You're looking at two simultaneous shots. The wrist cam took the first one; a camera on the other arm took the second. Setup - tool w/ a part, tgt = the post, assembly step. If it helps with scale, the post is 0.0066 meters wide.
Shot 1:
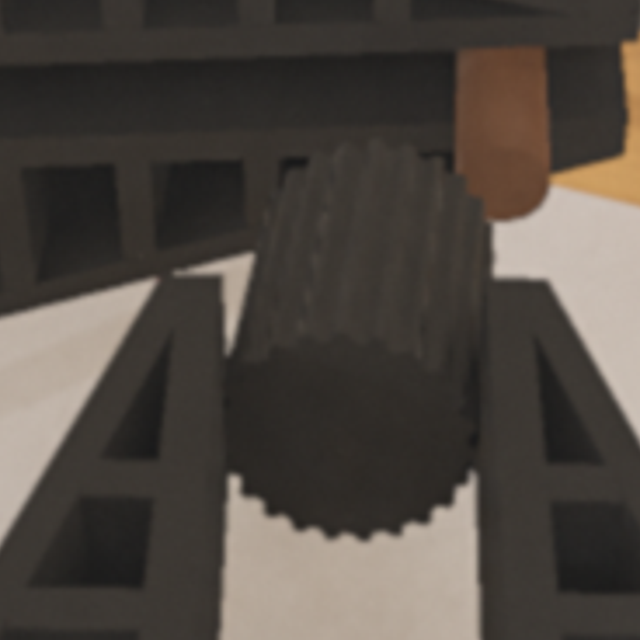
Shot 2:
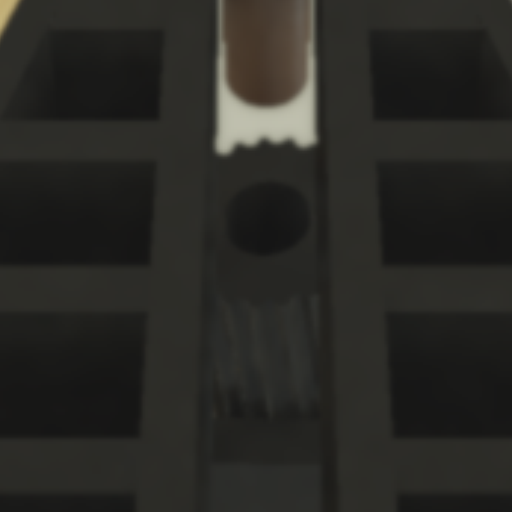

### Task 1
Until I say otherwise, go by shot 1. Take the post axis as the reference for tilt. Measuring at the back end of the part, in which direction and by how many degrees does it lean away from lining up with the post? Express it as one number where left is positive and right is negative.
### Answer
+4°

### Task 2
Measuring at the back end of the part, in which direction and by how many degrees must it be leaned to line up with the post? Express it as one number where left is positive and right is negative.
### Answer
-4°

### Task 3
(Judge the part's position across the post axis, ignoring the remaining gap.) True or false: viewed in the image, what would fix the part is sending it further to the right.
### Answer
True

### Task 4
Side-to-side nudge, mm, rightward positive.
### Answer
9 mm

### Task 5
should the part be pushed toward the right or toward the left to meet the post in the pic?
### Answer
toward the right

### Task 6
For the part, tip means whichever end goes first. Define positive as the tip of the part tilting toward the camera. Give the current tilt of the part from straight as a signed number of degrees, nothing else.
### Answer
-6

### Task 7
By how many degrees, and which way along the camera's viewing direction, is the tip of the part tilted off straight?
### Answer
6° away from the camera

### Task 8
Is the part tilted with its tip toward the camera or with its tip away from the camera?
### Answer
It's tilted 6° with its tip away from the camera.
